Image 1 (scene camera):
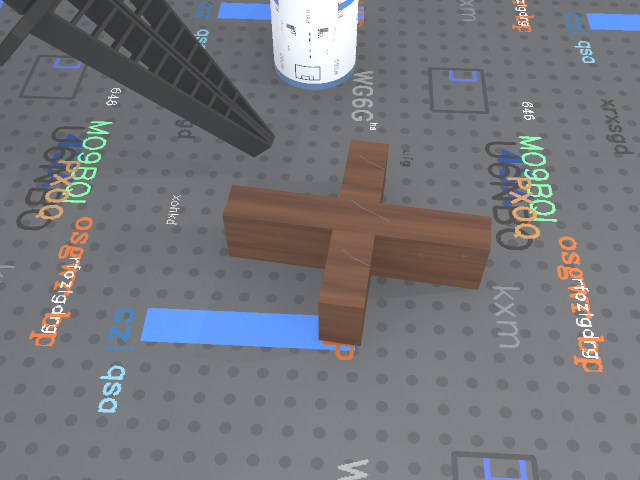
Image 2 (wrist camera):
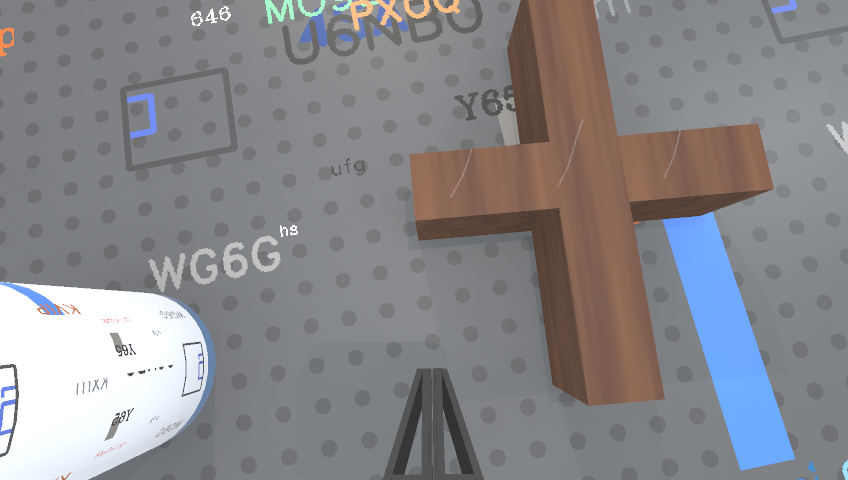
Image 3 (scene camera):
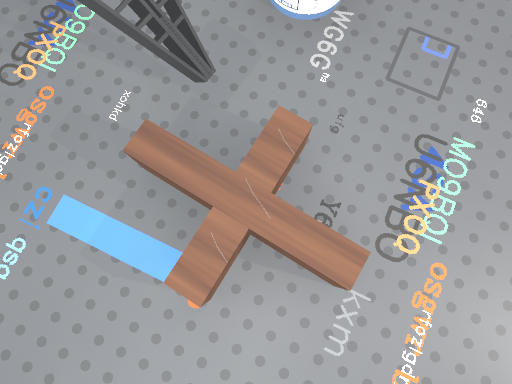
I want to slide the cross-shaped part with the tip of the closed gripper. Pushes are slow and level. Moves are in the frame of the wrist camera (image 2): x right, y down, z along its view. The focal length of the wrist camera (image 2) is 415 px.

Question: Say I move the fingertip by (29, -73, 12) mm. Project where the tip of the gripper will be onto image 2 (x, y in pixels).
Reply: (519, 148)

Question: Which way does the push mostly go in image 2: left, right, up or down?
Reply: up

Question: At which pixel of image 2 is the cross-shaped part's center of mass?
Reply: (570, 188)

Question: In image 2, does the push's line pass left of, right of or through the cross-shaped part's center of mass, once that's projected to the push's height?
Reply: Left of it

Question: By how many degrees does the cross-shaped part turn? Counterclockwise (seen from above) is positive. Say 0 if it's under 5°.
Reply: -23

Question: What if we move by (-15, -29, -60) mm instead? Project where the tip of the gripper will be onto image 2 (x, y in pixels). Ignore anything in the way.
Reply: (344, 330)
